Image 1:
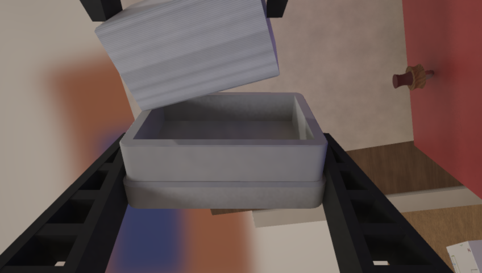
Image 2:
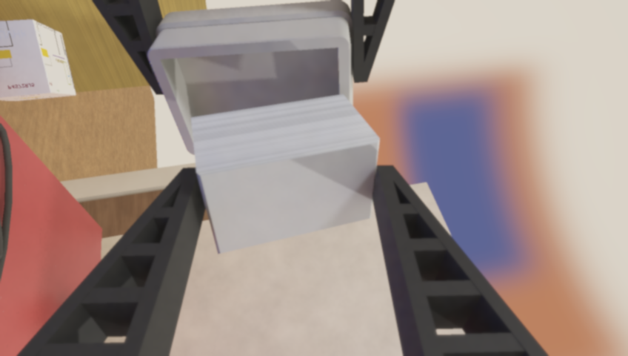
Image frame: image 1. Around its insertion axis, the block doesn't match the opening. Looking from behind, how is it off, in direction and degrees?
Clockwise by 5°
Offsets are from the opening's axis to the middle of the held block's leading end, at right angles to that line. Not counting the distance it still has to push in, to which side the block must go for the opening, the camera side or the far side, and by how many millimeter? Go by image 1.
To the camera side, 9.1 mm.
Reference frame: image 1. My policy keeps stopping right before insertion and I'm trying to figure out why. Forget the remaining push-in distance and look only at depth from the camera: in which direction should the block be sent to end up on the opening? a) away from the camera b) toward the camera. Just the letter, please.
b
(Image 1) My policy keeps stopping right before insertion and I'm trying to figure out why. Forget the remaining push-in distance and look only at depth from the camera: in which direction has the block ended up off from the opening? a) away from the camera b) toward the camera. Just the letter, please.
a
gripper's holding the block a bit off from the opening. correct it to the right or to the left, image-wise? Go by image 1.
to the right
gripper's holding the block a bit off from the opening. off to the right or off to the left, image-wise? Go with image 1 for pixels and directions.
to the left
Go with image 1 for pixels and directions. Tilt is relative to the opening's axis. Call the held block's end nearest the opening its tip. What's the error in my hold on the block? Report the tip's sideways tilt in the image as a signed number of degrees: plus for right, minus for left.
18°
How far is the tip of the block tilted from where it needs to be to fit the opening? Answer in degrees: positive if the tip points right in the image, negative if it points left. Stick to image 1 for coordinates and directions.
+18°
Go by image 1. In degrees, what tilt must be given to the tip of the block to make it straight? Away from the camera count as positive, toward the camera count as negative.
-5°
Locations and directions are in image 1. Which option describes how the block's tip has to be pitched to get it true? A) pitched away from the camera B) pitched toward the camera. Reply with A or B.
B
